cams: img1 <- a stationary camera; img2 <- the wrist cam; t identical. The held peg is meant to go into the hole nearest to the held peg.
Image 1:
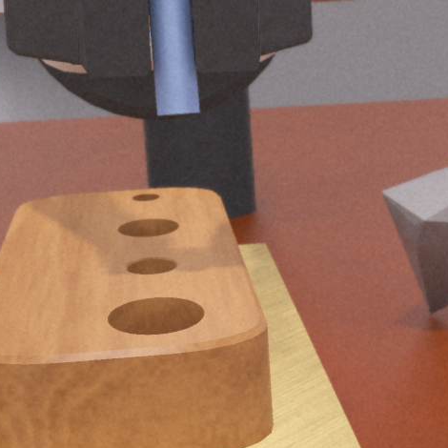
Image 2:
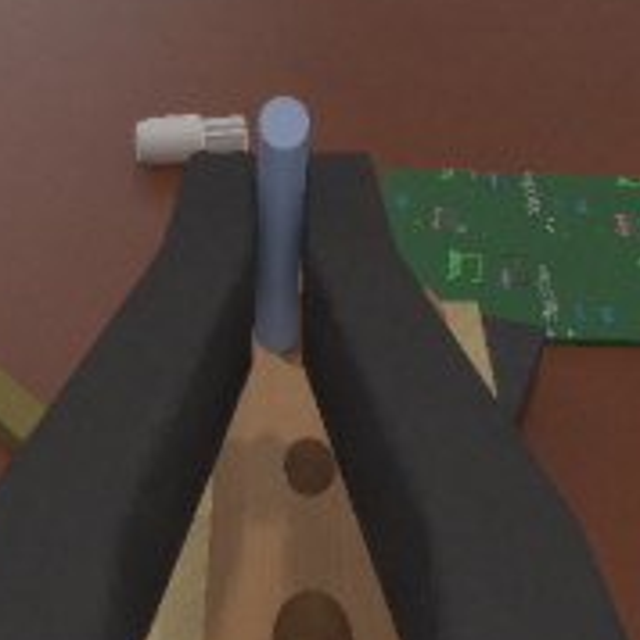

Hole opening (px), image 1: [151, 265]
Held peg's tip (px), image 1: [178, 113]
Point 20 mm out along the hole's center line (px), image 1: [141, 130]
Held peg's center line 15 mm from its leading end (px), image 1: [169, 8]
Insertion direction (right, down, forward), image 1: [0.05, 0.98, 0.20]
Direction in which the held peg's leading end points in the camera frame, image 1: [0.08, 0.99, 0.09]
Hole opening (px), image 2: [309, 465]
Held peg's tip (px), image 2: [275, 325]
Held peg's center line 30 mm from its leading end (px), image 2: [283, 150]
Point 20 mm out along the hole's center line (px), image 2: [314, 359]
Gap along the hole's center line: 22.6 mm
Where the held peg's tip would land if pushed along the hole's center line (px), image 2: [272, 445]
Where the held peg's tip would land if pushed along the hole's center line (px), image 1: [189, 268]

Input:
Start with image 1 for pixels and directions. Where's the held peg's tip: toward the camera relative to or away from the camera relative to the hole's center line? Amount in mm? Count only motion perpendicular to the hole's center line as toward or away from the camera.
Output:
Toward, 4.2 mm

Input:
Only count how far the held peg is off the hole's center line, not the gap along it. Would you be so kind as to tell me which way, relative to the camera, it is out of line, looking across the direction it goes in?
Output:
Toward the camera

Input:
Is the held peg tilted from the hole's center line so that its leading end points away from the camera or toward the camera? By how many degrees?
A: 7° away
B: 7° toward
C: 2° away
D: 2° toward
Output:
B

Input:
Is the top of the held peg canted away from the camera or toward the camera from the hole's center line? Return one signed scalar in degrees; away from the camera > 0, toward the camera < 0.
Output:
7

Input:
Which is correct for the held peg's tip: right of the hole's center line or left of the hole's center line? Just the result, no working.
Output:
Right

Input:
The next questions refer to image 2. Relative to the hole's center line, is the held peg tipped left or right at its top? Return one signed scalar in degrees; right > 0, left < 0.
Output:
1

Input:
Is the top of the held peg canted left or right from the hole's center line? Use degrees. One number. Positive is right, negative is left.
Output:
1
